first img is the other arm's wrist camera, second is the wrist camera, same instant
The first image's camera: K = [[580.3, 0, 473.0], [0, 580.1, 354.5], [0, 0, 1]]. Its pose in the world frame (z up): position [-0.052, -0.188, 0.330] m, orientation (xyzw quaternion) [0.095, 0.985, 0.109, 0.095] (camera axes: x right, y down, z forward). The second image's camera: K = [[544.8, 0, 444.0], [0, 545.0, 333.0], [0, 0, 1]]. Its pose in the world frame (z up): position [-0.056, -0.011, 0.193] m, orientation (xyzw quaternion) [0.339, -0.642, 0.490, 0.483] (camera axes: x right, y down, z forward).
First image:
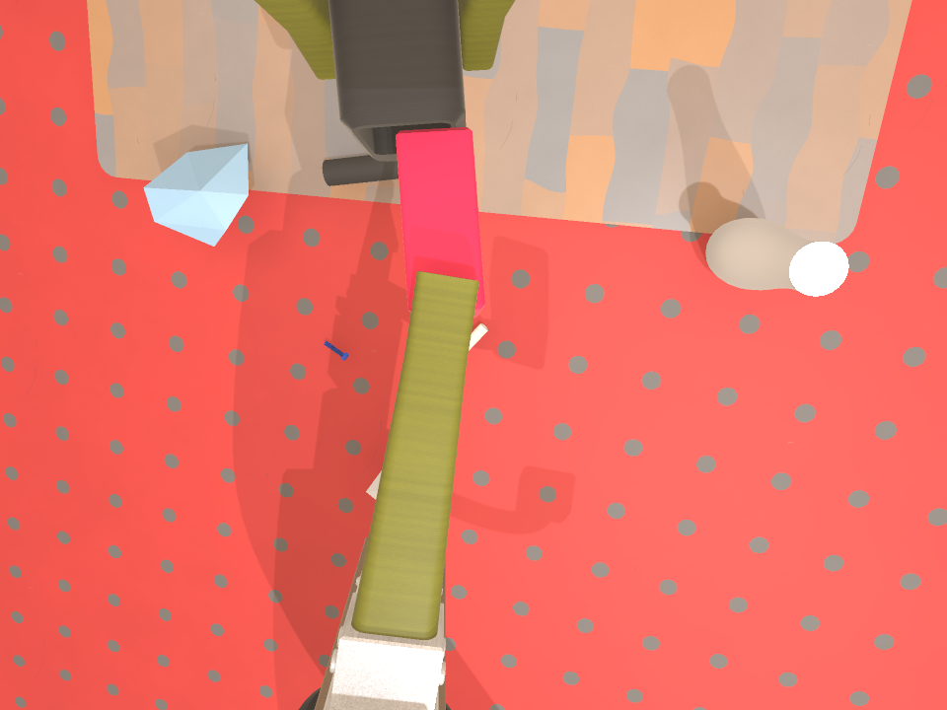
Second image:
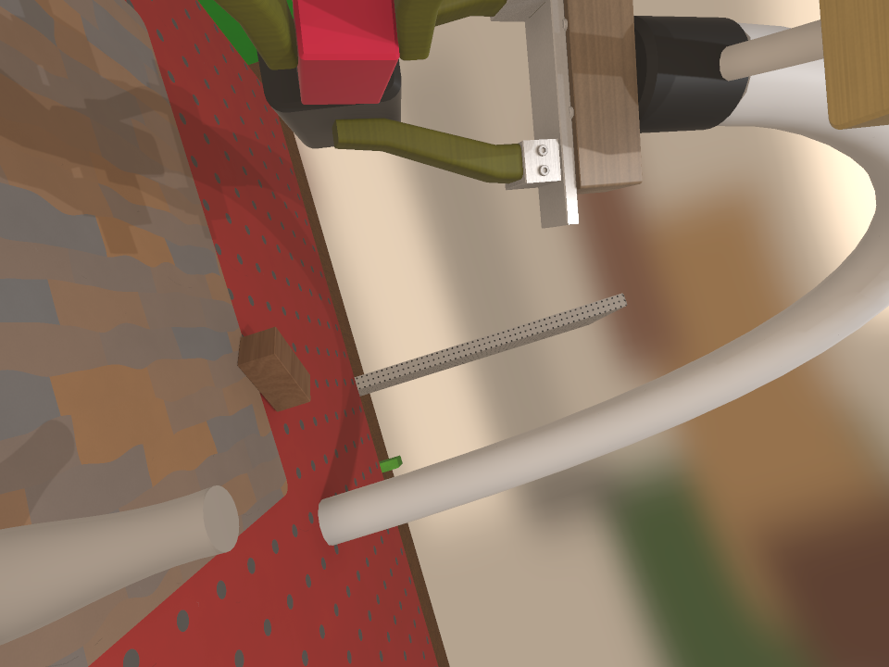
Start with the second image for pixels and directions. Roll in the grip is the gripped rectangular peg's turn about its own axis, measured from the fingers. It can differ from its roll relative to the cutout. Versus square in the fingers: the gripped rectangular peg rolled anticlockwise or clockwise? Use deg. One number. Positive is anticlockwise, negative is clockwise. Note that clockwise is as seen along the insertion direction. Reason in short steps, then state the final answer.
Across its leading end, its midline runs from (302, 76) to (373, 76)
Square in the fingers, that would run from (302, 77) to (373, 75)
So it's rolled about 1° clockwise
So: -1
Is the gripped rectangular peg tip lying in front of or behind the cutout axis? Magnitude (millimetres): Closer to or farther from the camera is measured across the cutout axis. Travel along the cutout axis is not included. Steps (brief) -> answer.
The second image: leading end at (338, 76), cutout at (339, 58)
The first image: leading end at (434, 147), cutout at (409, 140)
Let g be the gap along the axis, d the offset away from the second image's camera, and s the offset to the right in the second image
s ≈ -2.3 mm
In the second image it looks -5.0 mm out along the axis: 0.32 g + 0.95 d + 0.02 s = -5.0
In the first image it looks 2.2 mm out along the axis: 0.98 g + 0.06 d - 0.21 s = 2.2
Solving: g = 2.1 mm, d = -5.9 mm
So: in front, 5.9 mm
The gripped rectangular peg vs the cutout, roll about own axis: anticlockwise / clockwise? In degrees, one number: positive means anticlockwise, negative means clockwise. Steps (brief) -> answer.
Across its leading end, its midline runs from (302, 76) to (373, 76)
Matched to the cutout, that would run from (302, 78) to (373, 74)
So it's rolled about 3° clockwise
So: -3
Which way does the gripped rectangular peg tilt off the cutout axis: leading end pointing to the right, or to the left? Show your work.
Leading end at (338, 76)
30 mm back along its center line: (344, 41)
If it were straight, that would be at (326, 42)
The difference has a component of 16.8 px to the right
At about 3.57 px/mm, that's 16.8 / 3.57 = 4.7 mm
Its back end leans asin(4.7 / 30) = 9° that way, so its leading end points to the left
So: left
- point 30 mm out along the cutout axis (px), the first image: (419, 258)
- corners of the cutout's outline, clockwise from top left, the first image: (355, 128), (450, 122), (453, 149), (375, 155)
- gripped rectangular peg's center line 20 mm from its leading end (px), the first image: (440, 224)
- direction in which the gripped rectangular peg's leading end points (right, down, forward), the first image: [-0.07, -1.00, 0.02]
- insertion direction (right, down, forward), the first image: [-0.07, -0.99, -0.14]
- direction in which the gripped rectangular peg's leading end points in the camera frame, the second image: [-0.24, -0.13, 0.96]
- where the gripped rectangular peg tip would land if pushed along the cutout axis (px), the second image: (339, 78)
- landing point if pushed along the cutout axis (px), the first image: (434, 139)
